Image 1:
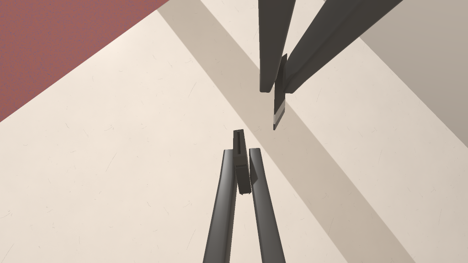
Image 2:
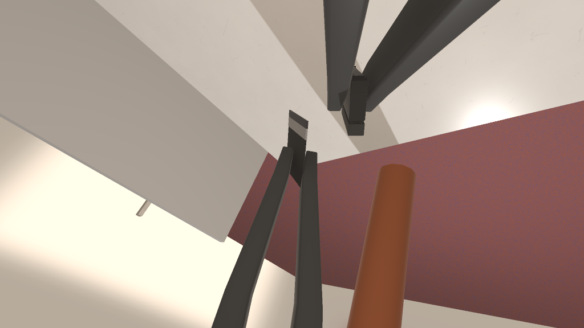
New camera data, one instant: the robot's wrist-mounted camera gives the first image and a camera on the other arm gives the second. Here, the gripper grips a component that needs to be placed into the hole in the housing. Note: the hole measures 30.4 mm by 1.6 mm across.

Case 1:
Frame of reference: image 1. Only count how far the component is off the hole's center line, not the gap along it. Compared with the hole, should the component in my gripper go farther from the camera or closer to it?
It should go closer to the camera.

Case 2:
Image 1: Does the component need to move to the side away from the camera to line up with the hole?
No

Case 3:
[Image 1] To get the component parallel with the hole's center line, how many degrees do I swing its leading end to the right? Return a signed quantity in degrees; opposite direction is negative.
5.7

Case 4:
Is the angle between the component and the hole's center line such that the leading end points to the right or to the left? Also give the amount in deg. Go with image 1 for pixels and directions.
Left, 5.7°

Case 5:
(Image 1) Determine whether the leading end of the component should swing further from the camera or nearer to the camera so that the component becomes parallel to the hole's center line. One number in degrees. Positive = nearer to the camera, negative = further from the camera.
4.4

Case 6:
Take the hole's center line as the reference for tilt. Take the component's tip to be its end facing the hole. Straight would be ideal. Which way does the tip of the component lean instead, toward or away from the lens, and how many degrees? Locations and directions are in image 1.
Away from the lens, 4.4°

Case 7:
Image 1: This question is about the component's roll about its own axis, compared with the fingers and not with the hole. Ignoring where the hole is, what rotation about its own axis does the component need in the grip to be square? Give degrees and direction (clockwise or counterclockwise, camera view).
22.6° counterclockwise

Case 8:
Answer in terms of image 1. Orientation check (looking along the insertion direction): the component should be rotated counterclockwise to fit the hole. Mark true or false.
True

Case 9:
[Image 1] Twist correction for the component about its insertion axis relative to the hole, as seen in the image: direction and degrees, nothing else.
counterclockwise 23.1°

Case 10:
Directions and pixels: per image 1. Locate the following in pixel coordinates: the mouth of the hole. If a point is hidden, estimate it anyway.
(238, 141)

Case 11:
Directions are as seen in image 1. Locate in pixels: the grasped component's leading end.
(279, 120)

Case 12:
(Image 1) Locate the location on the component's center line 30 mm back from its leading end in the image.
(281, 73)

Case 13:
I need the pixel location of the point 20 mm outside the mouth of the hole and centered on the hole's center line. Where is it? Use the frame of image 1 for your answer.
(233, 107)

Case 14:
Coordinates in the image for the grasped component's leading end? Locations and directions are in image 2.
(297, 115)

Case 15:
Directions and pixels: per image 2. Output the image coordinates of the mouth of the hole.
(351, 122)

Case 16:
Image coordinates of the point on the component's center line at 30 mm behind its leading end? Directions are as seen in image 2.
(294, 164)

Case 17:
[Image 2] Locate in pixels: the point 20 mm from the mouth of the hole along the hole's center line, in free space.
(349, 160)

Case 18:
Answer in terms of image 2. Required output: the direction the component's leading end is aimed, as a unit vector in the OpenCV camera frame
[0.06, -0.93, -0.37]

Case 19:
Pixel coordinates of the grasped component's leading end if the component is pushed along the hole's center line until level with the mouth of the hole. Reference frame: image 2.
(297, 112)

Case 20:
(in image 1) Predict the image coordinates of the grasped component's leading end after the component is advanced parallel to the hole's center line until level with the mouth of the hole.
(279, 122)
